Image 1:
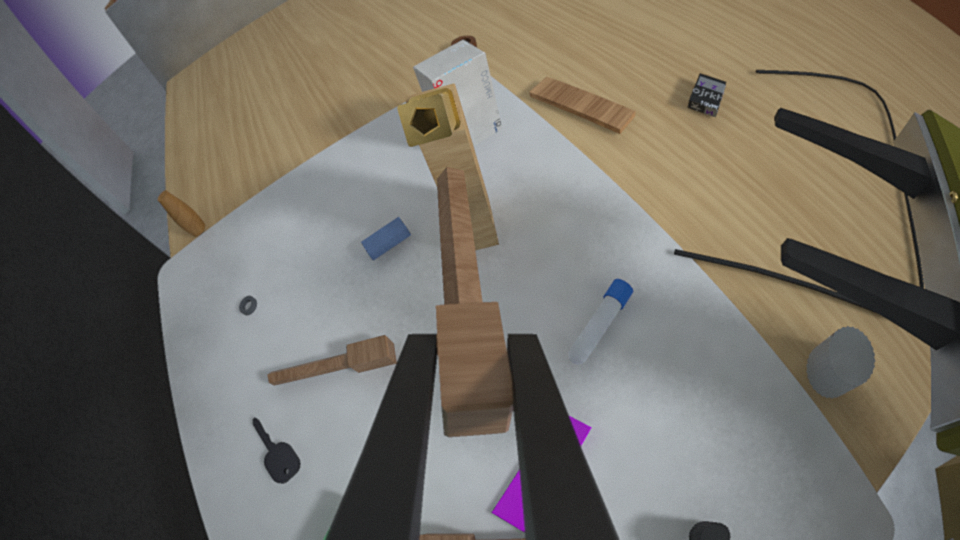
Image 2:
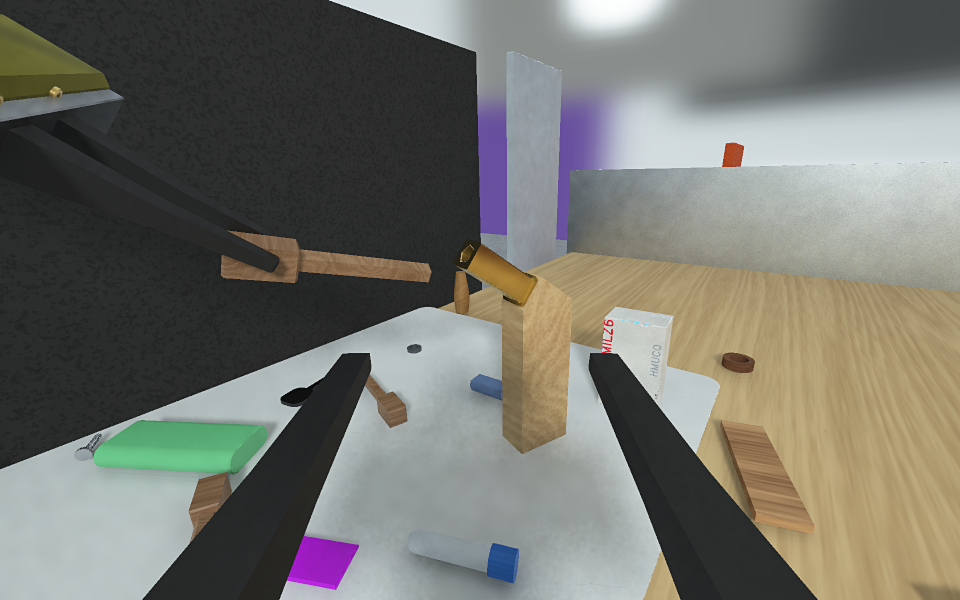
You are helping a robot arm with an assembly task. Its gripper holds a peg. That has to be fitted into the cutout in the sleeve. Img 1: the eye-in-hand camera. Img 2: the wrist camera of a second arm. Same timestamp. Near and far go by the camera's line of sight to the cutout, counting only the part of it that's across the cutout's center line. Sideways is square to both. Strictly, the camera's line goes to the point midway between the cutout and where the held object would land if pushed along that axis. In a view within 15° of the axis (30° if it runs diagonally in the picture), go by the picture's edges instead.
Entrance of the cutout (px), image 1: [424, 120]
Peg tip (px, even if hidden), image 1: [451, 177]
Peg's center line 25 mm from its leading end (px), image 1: [456, 222]
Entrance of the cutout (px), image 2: [466, 253]
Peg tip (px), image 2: [427, 273]
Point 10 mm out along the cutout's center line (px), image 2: [453, 245]
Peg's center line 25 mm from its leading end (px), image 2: [381, 269]
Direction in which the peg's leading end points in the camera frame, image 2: [0.84, 0.05, 0.54]
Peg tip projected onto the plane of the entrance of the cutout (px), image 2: [453, 288]
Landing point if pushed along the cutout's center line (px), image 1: [453, 168]
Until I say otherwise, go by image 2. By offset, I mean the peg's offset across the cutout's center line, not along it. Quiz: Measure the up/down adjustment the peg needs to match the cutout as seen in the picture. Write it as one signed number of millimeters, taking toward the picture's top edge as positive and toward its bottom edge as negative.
+20.1 mm
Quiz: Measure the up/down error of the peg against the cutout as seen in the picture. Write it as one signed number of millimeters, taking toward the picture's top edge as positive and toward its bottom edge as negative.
-20.1 mm
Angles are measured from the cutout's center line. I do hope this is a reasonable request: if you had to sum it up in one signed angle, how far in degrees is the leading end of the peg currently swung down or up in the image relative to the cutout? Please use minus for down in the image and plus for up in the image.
+22°
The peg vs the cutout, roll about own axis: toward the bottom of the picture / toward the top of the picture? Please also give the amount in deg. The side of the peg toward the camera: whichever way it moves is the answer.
15° down
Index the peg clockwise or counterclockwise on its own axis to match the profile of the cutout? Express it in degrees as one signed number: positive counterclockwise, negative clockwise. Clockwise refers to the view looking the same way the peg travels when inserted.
15
